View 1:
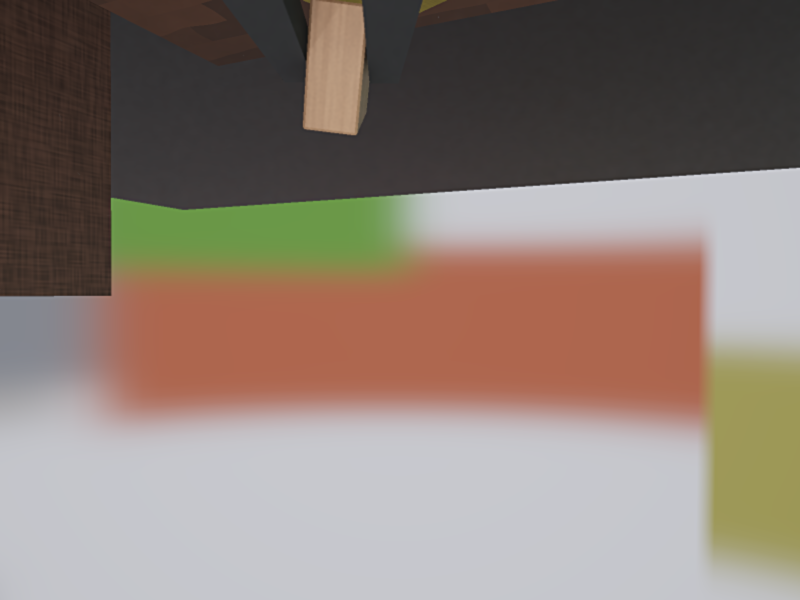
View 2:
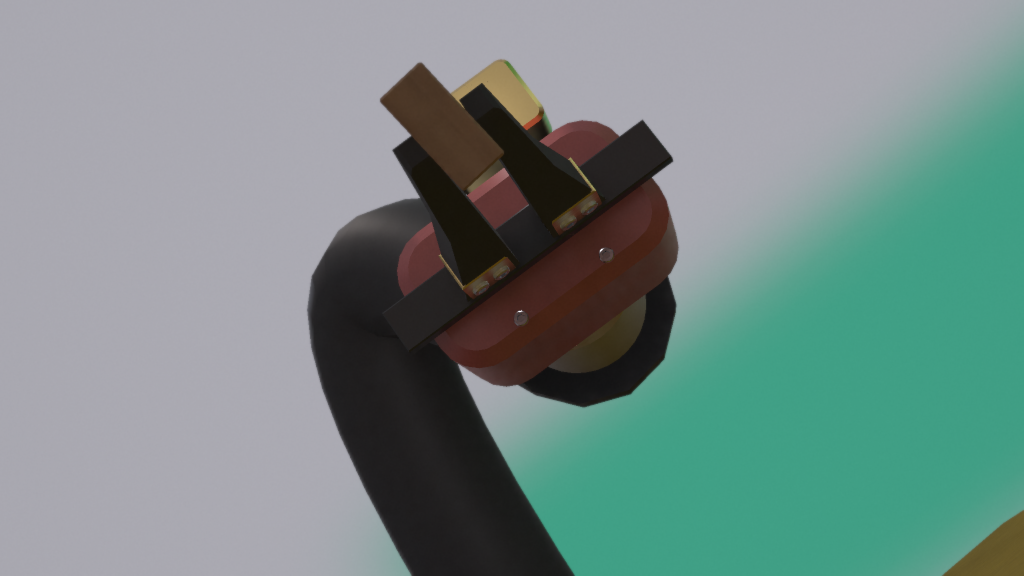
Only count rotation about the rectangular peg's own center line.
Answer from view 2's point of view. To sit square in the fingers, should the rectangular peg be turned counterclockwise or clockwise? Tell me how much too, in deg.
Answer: clockwise, 6°

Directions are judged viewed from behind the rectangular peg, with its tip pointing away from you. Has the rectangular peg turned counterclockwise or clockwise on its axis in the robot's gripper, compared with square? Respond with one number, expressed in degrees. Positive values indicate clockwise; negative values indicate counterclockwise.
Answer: 6

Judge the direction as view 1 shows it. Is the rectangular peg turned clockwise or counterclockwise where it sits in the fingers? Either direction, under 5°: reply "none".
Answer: clockwise
